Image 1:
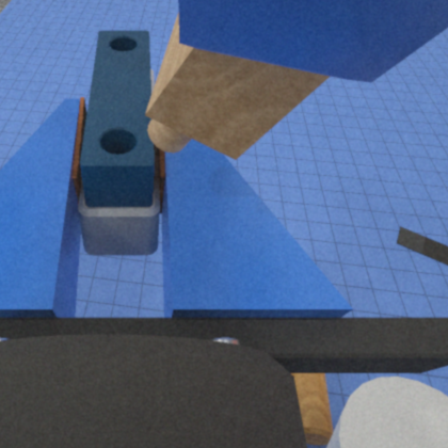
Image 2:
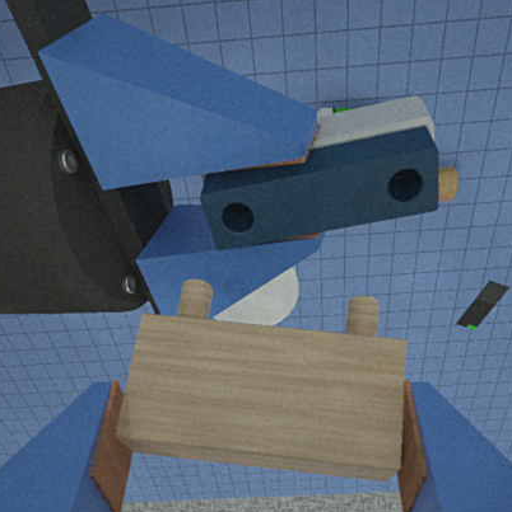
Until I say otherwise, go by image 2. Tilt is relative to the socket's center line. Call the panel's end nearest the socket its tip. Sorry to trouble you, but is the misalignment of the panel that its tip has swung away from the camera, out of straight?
No

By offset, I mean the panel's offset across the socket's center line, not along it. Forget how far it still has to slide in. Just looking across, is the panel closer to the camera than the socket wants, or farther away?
farther away

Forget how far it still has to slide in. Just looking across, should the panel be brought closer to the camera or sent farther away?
closer

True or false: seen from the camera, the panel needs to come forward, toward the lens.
True

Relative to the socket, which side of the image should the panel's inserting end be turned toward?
Left

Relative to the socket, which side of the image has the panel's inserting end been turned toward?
Right

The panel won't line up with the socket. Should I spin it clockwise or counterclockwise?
Spin it 12° counterclockwise.

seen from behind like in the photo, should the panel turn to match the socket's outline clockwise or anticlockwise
anticlockwise

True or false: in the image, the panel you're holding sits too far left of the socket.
True

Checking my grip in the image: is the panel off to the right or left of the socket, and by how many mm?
Left, 9.2 mm
